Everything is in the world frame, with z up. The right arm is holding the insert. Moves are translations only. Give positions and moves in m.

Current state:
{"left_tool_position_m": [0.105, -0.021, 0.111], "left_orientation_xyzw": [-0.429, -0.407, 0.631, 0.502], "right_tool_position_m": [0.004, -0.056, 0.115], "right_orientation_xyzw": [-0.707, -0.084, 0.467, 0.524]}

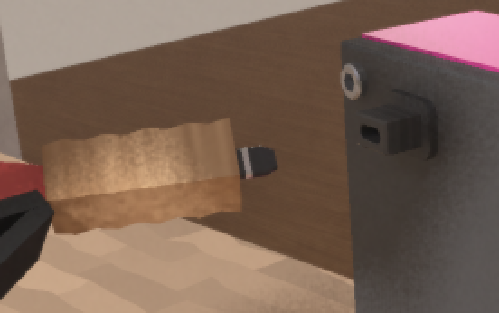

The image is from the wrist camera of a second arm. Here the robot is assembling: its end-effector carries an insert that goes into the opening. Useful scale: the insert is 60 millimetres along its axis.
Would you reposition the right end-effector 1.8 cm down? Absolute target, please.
[0.004, -0.056, 0.097]
